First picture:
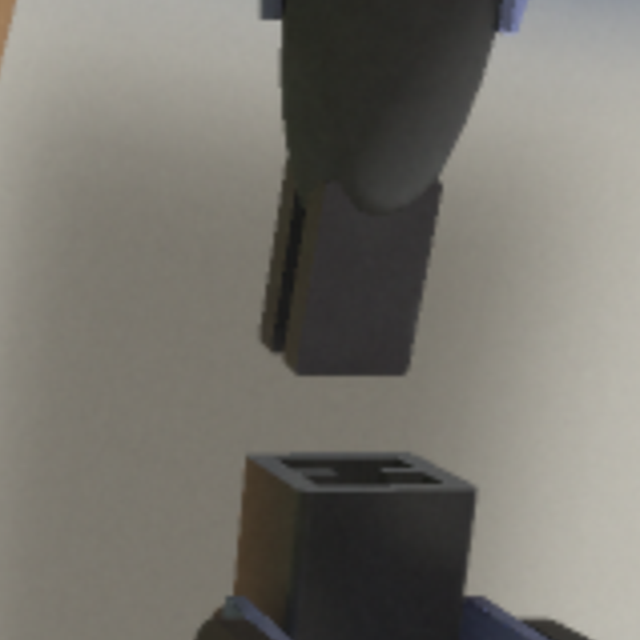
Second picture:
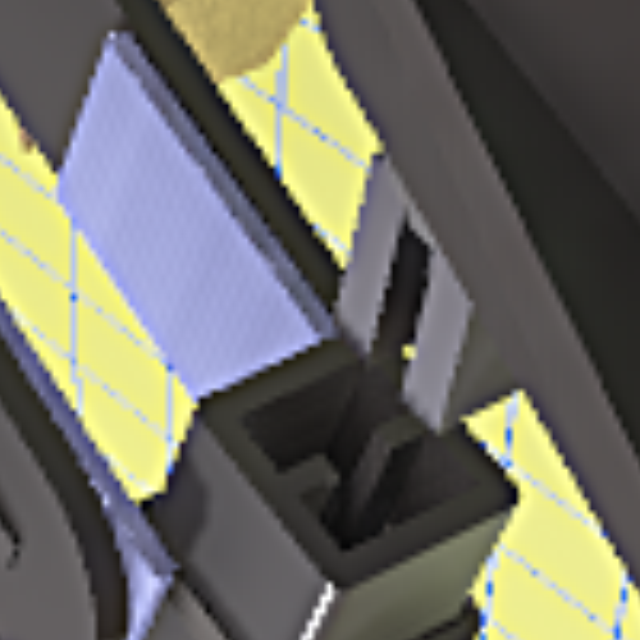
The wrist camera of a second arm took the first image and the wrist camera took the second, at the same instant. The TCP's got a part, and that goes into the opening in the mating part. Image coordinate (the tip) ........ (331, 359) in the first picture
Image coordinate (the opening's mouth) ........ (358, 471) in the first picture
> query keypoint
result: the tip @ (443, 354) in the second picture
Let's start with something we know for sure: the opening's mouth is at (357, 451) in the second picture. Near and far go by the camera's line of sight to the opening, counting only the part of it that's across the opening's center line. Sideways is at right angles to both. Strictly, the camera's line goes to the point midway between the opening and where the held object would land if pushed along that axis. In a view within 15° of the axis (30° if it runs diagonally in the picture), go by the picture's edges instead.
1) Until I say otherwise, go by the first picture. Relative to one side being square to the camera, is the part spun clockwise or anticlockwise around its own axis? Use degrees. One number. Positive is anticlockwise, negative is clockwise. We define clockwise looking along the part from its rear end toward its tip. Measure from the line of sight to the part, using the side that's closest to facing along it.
+22
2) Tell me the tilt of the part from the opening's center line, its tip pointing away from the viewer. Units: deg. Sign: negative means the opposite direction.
+7
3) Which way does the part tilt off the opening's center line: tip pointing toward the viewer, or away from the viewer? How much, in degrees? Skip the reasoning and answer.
Away, 7°
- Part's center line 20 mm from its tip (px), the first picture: (376, 91)
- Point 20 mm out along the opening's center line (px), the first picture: (386, 208)
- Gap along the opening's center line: 9 mm
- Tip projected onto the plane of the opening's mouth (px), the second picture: (401, 439)
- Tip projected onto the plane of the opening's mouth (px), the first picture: (319, 469)
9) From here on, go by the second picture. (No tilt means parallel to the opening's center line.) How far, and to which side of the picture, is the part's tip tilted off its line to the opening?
7° to the right
